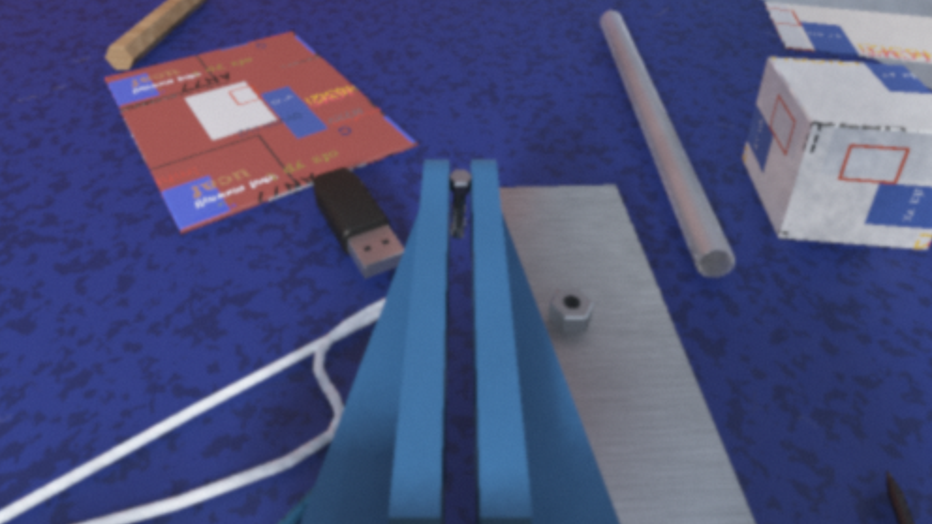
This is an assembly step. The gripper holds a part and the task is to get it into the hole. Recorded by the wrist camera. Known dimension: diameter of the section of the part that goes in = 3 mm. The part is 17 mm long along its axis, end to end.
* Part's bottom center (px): [457, 234]
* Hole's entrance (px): [571, 302]
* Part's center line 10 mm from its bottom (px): [459, 200]
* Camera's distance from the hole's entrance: 16.6 cm
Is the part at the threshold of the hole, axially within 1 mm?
No
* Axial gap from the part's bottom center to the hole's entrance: 14.1 mm
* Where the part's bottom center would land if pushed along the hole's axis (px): [456, 281]
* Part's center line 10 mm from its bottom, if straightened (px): [458, 199]
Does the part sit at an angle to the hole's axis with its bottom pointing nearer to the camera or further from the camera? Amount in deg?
3° further
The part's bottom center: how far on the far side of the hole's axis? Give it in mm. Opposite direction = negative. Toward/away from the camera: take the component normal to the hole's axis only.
+2.5
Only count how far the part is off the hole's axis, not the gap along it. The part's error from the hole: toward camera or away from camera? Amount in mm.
Away from camera, 2.5 mm.
